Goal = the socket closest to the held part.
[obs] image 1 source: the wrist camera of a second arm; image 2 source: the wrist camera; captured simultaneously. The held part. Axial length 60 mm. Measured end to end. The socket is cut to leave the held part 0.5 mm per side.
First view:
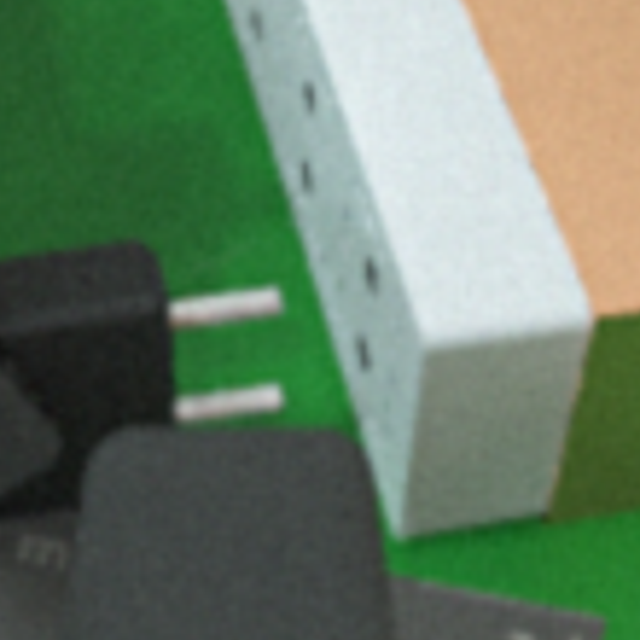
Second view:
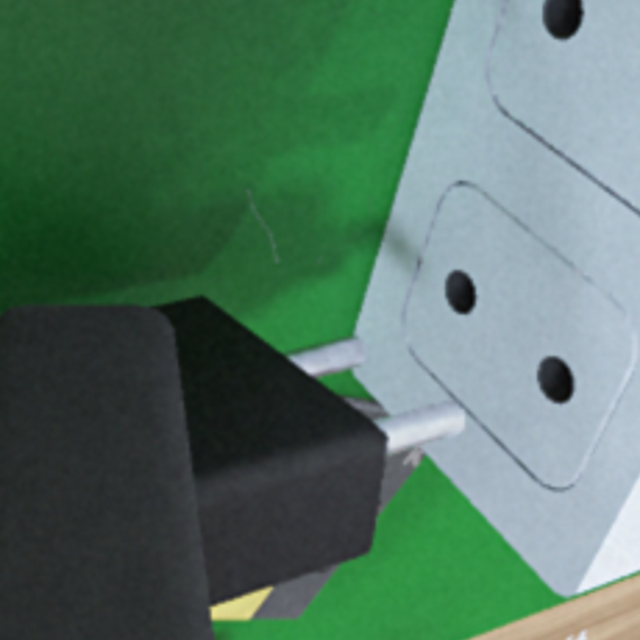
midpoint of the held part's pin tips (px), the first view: (279, 351)
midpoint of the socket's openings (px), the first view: (367, 315)
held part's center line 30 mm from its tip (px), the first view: (86, 379)
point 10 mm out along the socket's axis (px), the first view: (304, 324)
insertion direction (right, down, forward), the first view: [0.98, -0.17, 0.12]
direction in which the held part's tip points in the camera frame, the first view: [0.98, -0.16, 0.12]
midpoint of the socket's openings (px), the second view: (506, 334)
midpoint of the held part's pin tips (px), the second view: (404, 381)
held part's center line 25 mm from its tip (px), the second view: (239, 427)
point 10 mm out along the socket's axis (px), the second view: (445, 350)
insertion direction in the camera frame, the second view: [0.90, -0.22, 0.38]
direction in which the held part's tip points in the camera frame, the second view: [0.89, -0.22, 0.40]
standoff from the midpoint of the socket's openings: 14.9 mm
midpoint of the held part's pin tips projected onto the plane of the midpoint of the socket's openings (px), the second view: (494, 356)
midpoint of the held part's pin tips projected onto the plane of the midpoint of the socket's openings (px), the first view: (373, 336)
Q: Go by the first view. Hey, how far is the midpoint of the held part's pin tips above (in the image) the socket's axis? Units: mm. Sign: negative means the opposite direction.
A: -3.4
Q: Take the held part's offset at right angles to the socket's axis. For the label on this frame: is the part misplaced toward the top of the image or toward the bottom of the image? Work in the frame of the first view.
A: Bottom
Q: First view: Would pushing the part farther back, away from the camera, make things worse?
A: No
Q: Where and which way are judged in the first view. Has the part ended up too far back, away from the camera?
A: No
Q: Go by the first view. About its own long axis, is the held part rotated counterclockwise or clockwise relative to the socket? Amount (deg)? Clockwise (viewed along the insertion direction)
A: counterclockwise, 12 deg
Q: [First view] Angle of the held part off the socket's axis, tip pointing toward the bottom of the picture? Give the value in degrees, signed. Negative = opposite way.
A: +1
